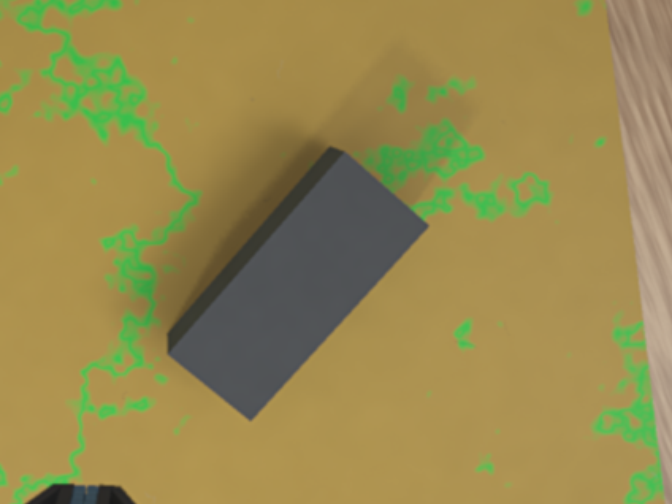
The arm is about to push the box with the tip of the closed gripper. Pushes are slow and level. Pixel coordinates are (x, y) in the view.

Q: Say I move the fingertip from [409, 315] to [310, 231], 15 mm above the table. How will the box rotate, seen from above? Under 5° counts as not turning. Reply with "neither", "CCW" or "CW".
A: CCW
